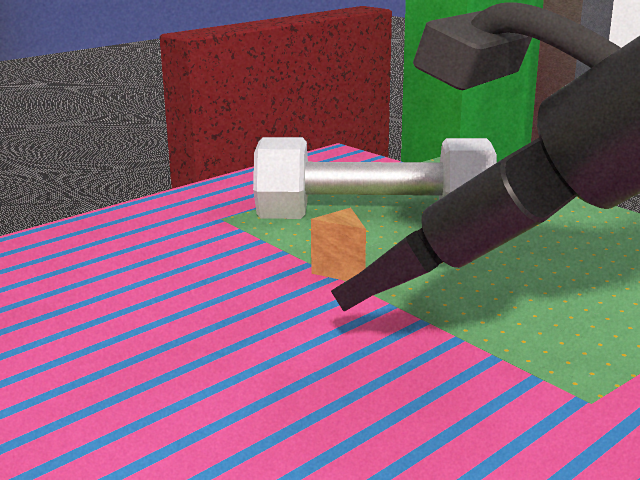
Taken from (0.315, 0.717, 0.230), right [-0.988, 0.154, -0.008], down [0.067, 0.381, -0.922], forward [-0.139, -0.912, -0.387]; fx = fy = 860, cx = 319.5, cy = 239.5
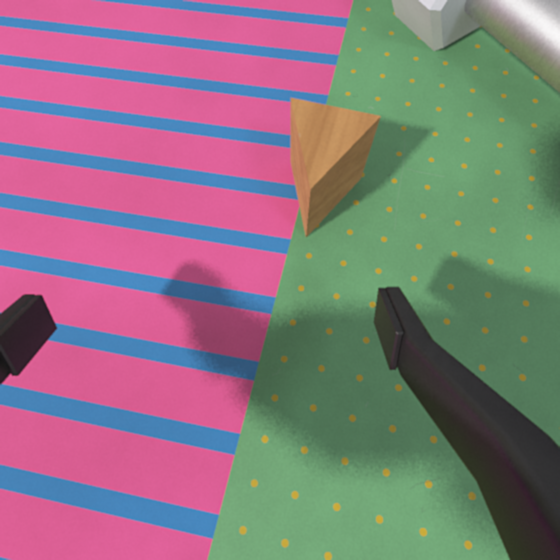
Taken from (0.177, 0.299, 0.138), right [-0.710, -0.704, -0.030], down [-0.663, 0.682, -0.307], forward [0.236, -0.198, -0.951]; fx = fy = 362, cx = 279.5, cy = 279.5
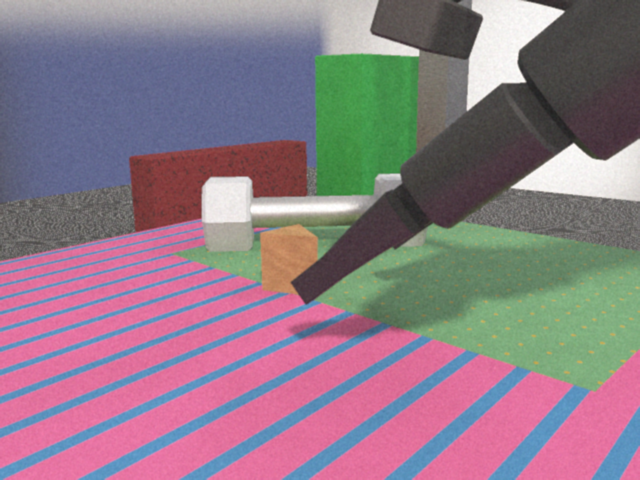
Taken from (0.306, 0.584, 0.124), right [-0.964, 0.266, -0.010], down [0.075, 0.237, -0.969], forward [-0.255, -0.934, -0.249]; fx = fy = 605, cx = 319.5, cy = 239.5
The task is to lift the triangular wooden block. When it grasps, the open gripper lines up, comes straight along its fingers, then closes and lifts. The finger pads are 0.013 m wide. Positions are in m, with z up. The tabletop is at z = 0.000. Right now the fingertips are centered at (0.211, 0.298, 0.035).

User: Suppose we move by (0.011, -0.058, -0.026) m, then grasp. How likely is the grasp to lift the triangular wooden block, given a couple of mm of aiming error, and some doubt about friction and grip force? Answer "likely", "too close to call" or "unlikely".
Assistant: likely

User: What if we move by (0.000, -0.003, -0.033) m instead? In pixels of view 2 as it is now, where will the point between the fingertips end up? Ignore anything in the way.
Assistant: (235, 322)

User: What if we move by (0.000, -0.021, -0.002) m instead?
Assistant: (262, 262)

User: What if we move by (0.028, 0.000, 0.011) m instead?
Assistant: (138, 232)

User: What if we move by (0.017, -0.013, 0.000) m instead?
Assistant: (205, 242)
